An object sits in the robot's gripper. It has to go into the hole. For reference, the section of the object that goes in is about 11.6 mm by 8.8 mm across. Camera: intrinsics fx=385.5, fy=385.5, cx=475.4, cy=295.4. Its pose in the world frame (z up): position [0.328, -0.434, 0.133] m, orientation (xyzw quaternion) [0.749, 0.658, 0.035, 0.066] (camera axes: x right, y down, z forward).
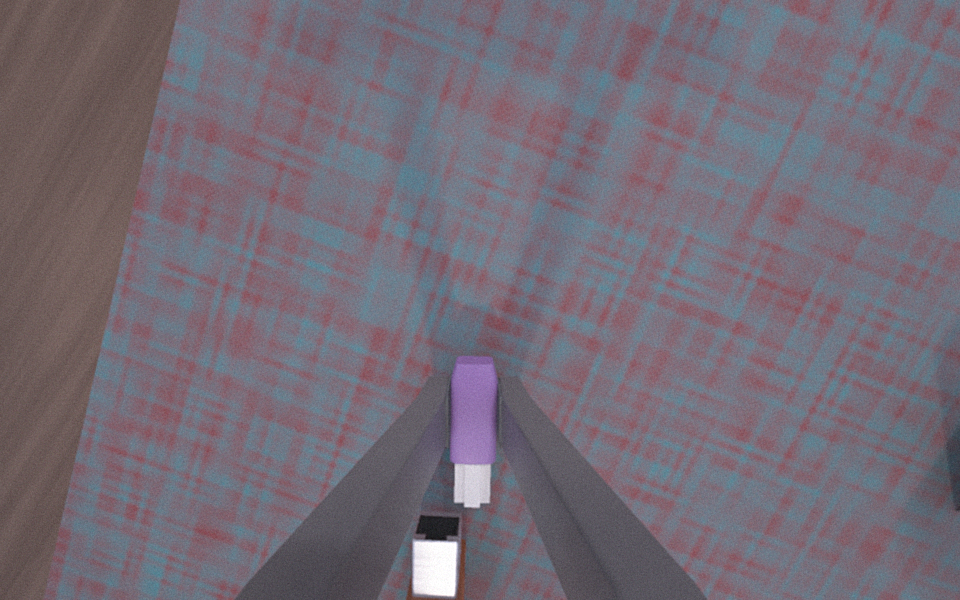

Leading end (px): (472, 496)
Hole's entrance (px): (438, 525)
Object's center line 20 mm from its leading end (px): (473, 441)
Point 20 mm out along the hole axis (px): (439, 469)
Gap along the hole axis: 7 mm
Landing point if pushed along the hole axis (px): (471, 516)
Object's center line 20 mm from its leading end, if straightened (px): (474, 441)

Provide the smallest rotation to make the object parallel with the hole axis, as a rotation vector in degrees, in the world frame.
[0, 1, -1]

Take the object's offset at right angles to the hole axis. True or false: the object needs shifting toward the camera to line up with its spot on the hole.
True

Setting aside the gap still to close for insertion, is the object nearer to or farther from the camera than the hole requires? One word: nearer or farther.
farther

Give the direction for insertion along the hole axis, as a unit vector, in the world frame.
[0.99, -0.17, 0.00]

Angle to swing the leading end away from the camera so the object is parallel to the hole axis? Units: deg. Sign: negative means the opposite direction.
1

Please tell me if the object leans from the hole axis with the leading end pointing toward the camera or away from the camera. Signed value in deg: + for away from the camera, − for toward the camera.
-1

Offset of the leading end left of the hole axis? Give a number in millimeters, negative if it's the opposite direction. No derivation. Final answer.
-11

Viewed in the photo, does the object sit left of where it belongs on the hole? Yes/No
No

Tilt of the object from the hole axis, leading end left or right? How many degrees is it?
1° right
